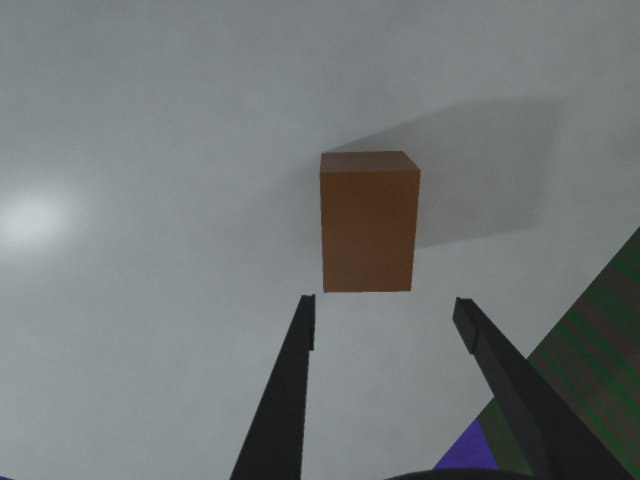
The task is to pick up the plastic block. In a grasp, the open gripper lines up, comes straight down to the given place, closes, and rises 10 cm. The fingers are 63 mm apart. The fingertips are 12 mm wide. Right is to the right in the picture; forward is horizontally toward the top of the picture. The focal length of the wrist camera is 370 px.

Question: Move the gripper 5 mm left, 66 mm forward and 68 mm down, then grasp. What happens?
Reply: The fingers miss it, and close on air.

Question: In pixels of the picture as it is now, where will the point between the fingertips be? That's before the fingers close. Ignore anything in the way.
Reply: (367, 135)

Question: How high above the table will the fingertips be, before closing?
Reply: 32 mm

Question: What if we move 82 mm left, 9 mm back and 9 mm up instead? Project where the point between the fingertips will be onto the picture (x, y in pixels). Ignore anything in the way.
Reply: (202, 333)

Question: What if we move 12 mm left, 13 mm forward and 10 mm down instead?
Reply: (358, 271)

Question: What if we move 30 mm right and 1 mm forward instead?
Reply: (450, 306)

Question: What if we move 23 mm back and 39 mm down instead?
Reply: (373, 301)

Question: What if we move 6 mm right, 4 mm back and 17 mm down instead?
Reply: (391, 293)

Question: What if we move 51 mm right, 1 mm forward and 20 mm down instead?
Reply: (480, 283)

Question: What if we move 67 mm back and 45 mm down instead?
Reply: (367, 353)

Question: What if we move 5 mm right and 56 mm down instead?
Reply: (380, 252)
